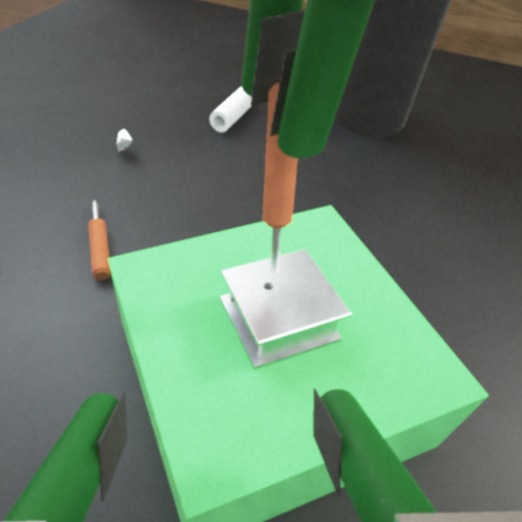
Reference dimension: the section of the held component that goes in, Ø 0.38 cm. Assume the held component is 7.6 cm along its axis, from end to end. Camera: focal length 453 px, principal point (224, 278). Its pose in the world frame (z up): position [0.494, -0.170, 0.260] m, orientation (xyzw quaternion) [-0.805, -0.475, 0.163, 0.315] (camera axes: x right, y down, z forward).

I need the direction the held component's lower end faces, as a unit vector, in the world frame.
[0.30, -0.14, -0.95]
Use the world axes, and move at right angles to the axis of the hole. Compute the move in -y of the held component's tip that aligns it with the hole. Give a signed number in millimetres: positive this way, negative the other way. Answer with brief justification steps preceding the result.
Move right ≈ -1.7 mm, along [0.66, 0.76, 0.00]
Move away from the camera ≈ -0.3 mm, along [-0.76, 0.66, 0.00]
y: -1.7 × 0.76 + -0.3 × 0.66 = -1.5 mm
So: 1.5
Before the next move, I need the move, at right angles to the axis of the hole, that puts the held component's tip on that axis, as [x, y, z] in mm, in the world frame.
[-0.9, -1.4, 0.0]
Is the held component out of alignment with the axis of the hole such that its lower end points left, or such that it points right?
right
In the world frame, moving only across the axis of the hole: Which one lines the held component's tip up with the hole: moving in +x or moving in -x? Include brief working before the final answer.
Move right ≈ -1.7 mm, along [0.66, 0.76, 0.00]
Move away from the camera ≈ -0.3 mm, along [-0.76, 0.66, 0.00]
x: -1.7 × 0.66 + -0.3 × -0.76 = -0.9 mm
So: -x
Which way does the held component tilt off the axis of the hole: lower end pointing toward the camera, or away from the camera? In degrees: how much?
18° toward
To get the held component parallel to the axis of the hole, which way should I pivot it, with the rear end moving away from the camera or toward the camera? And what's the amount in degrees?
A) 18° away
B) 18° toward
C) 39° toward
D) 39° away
B
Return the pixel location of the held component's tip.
(273, 281)
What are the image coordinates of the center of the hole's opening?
(268, 286)
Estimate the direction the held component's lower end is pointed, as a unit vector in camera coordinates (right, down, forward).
[-0.01, 0.87, 0.49]
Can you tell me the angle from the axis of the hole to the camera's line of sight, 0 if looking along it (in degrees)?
41
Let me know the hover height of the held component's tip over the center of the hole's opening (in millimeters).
3.1
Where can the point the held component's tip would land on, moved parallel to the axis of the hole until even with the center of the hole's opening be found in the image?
(272, 286)
